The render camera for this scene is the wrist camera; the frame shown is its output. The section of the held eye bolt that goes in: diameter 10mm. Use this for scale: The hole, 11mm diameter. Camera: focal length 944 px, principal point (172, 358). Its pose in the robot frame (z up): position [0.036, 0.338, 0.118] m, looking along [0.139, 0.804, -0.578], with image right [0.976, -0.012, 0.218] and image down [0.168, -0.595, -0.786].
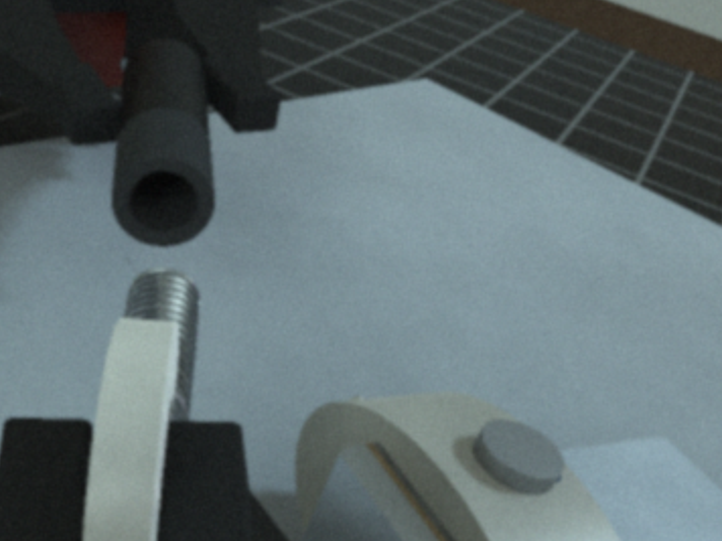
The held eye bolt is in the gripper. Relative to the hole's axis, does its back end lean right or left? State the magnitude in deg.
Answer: Left, 5°

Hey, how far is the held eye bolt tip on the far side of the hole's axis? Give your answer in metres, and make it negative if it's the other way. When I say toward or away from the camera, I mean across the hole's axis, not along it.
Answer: -0.0026

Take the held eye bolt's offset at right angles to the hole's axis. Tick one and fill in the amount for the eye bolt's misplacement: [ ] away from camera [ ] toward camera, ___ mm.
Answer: Toward camera, 2.6 mm

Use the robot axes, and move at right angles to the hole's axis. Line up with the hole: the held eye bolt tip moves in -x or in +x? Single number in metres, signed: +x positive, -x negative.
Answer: 0.0003

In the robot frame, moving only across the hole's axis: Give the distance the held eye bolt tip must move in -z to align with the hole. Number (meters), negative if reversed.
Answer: 0.0026

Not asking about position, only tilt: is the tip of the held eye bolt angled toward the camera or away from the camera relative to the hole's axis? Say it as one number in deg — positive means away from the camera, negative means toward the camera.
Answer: 1

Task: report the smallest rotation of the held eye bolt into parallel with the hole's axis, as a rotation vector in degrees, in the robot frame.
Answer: [0, 0, 5]

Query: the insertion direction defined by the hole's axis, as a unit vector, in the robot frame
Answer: [0.00, 1.00, 0.03]
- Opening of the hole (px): (163, 203)
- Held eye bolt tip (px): (164, 296)
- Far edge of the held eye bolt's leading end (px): (164, 325)
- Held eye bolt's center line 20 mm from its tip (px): (149, 392)
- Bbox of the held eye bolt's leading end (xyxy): [129, 266, 200, 325]
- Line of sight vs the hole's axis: 29°
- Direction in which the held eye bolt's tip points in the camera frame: [0.08, -0.61, 0.79]
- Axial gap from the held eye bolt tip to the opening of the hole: 0.0300 m
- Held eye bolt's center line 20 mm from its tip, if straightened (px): (164, 394)
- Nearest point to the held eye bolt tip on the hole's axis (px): (162, 312)
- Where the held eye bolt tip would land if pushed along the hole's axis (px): (164, 189)
